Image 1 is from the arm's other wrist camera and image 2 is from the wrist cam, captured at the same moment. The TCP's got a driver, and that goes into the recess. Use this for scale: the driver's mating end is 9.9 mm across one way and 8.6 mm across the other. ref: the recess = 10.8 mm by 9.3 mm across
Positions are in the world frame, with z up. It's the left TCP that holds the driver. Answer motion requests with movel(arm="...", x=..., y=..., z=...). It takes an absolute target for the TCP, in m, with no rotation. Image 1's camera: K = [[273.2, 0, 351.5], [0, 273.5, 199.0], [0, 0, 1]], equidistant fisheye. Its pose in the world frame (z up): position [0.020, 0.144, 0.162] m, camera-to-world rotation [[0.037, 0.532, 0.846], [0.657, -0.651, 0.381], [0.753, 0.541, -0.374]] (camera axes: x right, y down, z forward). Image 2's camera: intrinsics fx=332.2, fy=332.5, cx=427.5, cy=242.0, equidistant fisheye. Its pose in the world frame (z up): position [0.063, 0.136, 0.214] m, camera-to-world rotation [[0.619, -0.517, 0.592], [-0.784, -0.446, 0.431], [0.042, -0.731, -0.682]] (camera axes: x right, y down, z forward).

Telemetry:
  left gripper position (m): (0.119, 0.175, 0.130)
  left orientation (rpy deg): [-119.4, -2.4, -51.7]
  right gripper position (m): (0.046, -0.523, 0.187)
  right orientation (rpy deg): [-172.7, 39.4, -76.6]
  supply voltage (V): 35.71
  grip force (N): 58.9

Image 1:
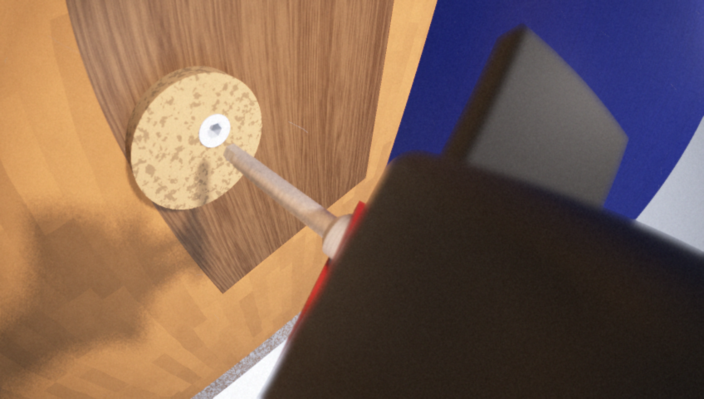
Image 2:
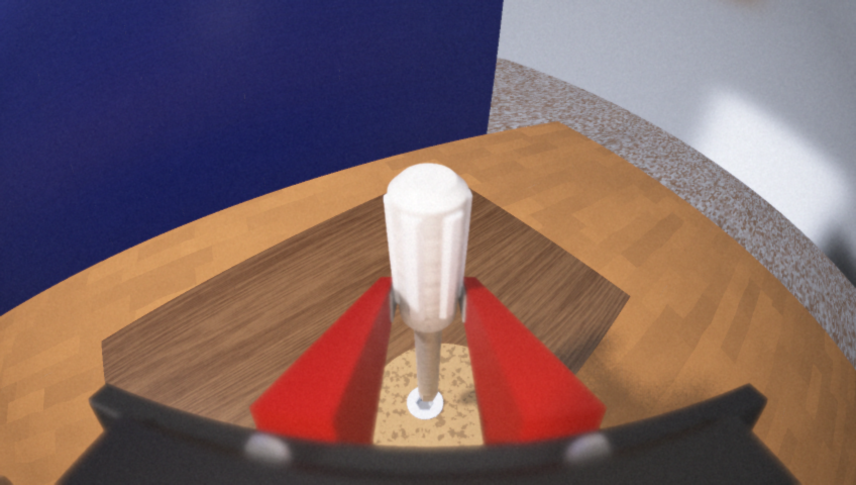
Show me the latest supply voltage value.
35.71 V

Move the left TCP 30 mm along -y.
movel(arm="left", x=0.119, y=0.145, z=0.130)

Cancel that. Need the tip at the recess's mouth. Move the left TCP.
movel(arm="left", x=0.124, y=0.179, z=0.101)
